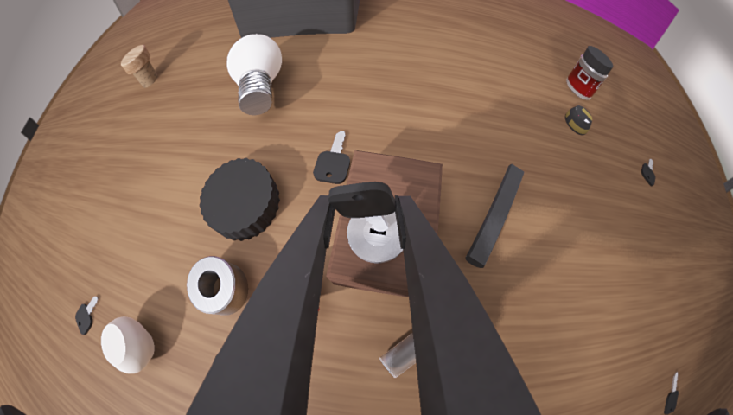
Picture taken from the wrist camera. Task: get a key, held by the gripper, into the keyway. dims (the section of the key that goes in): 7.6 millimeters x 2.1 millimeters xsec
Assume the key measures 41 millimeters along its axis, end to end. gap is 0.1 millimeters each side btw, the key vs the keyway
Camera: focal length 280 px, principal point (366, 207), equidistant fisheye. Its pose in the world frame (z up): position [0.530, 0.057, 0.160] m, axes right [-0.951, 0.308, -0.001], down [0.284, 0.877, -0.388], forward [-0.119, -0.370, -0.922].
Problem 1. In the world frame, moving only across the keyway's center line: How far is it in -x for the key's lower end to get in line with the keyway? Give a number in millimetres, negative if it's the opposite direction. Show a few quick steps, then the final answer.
Move right ≈ -1.5 mm, along [-0.90, 0.45, 0.00]
Move away from the camera ≈ -1.1 mm, along [-0.45, -0.90, 0.00]
x: -1.5 × -0.9 + -1.1 × -0.45 = 1.8 mm
Answer: -1.8

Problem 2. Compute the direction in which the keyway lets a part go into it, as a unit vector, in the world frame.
[0.00, 0.00, -1.00]

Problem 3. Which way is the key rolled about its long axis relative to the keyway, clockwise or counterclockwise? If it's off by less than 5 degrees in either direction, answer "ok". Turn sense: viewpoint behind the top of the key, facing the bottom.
Counterclockwise

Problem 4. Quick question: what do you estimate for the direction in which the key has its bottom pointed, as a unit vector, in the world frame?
[-0.25, 0.11, -0.96]

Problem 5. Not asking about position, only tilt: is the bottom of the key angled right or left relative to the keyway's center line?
Right

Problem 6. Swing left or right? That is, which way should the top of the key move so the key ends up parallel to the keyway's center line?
Right

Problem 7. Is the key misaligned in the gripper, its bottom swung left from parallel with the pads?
No

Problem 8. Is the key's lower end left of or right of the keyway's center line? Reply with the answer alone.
Right

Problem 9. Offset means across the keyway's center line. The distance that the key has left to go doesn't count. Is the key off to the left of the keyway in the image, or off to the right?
It's off to the right.

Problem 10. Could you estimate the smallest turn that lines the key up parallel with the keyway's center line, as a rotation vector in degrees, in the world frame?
[-7, -14, 0]
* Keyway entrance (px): (377, 231)
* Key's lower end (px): (381, 229)
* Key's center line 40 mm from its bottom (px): (354, 189)
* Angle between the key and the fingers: 58 degrees
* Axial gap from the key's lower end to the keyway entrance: 1.6 mm
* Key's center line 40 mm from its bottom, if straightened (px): (387, 190)
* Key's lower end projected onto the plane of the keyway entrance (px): (381, 230)
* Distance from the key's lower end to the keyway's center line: 1.8 mm
